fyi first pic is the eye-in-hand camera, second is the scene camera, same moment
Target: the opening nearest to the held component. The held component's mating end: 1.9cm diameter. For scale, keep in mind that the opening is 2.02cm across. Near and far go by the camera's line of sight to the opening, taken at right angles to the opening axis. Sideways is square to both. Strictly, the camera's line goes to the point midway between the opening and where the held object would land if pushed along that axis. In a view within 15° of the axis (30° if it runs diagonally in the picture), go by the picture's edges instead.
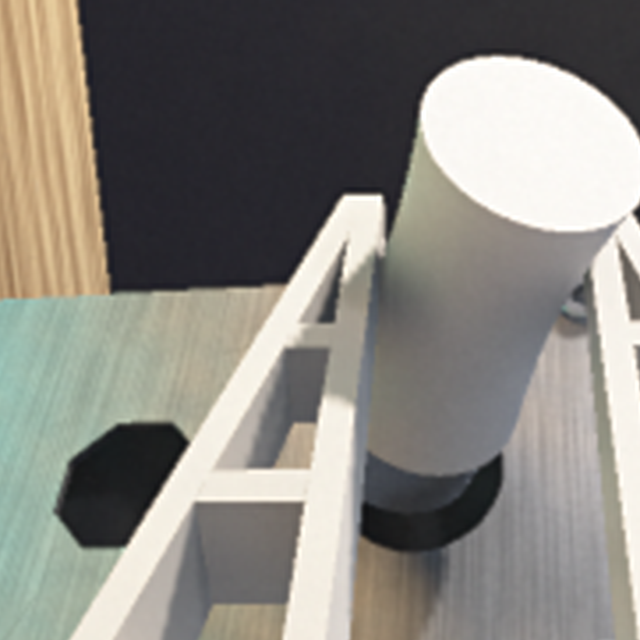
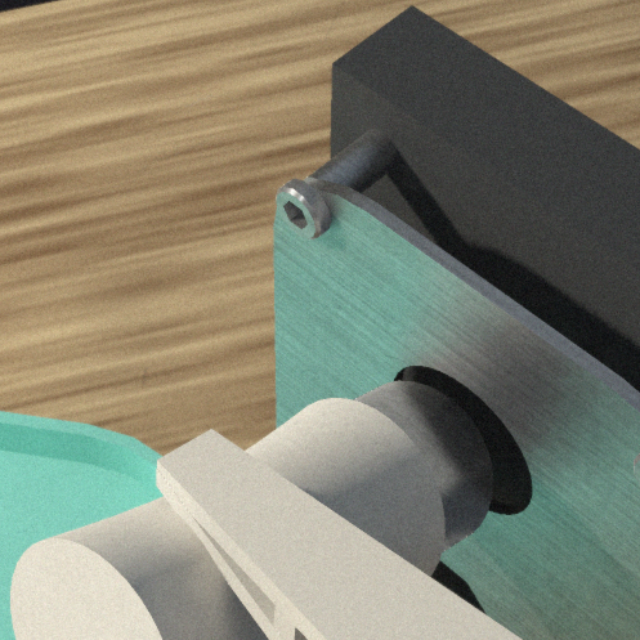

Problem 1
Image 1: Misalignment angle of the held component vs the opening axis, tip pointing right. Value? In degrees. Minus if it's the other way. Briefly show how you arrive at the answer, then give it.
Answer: Tip at (400, 440)
50 mm back along its center line: (533, 144)
If it were straight, that would be at (333, 128)
The difference has a component of 191.4 px right
At about 10.69 px/mm, that's 191.4 / 10.69 = 17.9 mm
Its tail end leans asin(17.9 / 50) = 21° that way, so its tip points left
Final answer: -21

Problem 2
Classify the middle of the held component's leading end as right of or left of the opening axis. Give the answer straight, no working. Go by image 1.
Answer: left

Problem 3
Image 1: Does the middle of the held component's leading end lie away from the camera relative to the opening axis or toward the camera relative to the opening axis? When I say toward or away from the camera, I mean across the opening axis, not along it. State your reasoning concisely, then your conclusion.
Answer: Image 1: tip at (400, 440), opening at (419, 470)
Image 2: tip at (425, 459), opening at (460, 440)
Let g be the gap along the axis, d the offset away from image 1's camera, and s the offset to the right in image 1
s ≈ -1.5 mm
In image 1 it looks 3.7 mm out along the axis: 0.54 g + 0.84 d + 0.01 s = 3.7
In image 2 it looks 4.2 mm out along the axis: 0.89 g + 0.26 d - 0.37 s = 4.2
Solving: g = 3.5 mm, d = 2.2 mm
Final answer: away

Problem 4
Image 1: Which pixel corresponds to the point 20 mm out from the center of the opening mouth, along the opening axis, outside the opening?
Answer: (398, 366)

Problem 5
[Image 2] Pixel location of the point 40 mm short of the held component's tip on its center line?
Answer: (172, 604)

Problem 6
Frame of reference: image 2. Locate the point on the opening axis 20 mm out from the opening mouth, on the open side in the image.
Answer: (333, 552)

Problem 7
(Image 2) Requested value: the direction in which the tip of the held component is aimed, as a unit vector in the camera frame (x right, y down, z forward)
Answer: [0.70, -0.28, 0.66]

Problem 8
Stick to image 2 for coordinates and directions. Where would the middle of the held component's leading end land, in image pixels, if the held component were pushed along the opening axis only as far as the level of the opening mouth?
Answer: (446, 441)

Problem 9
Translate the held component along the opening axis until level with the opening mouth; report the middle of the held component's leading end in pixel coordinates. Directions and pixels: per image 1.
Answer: (403, 457)
